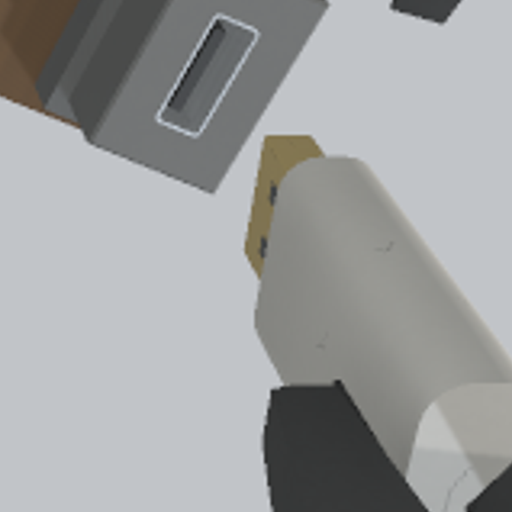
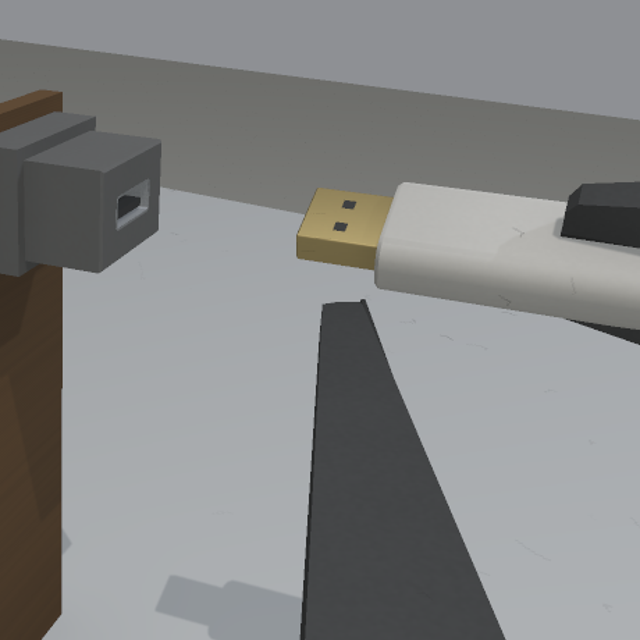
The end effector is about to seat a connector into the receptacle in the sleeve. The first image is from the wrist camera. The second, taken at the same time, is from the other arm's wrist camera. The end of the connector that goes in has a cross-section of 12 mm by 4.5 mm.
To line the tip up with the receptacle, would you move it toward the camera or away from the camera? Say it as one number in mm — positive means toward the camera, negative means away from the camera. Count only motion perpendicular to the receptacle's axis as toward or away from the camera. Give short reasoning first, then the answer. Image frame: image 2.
Image 2: tip at (306, 222), receptacle at (133, 204)
Image 1: tip at (277, 194), receptacle at (206, 76)
Let g be the gap along the axis, d the offset away from image 2's camera, and s the offset downward in image 2
s ≈ -1.1 mm
In image 2 it looks 25.9 mm out along the axis: 0.93 g + 0.37 d = 25.9
In image 1 it looks -0.4 mm across the axis (right is positive): -0.97 d - 0.22 s = -0.4
Solving: g = 27.6 mm, d = 0.7 mm
Final answer: 0.7

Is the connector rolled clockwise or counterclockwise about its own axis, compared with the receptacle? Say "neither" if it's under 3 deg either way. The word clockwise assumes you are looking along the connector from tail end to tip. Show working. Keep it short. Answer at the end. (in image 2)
Across its tip, its midline runs from (306, 210) to (306, 234)
Matched to the receptacle, that would run from (308, 207) to (305, 236)
So it's rolled about 22° counterclockwise
Final answer: Counterclockwise

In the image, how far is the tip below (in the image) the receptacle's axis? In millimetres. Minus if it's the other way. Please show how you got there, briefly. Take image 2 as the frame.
Tip at (306, 222), receptacle at (133, 204)
Gap along the axis ≈ 27.6 mm
Pushed straight in, it lands at (135, 197)
Its miss has a component of 6.8 px up in the image
Scale that way ≈ 6.41 px/mm
Offset = 6.8 / 6.41 = 1.1 mm
Final answer: -1.1
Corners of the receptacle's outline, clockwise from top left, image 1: (217, 16), (257, 33), (196, 134), (158, 118)
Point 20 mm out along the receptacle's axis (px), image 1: (254, 150)
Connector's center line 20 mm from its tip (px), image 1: (338, 295)
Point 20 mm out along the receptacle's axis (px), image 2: (255, 222)
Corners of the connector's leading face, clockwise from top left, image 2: (317, 186), (317, 210), (296, 259), (295, 235)
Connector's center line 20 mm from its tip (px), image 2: (443, 241)
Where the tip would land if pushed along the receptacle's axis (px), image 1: (208, 87)

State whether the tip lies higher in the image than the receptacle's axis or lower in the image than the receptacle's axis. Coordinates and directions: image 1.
Lower

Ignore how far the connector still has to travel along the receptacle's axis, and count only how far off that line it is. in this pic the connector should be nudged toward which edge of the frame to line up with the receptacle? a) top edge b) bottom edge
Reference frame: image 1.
a
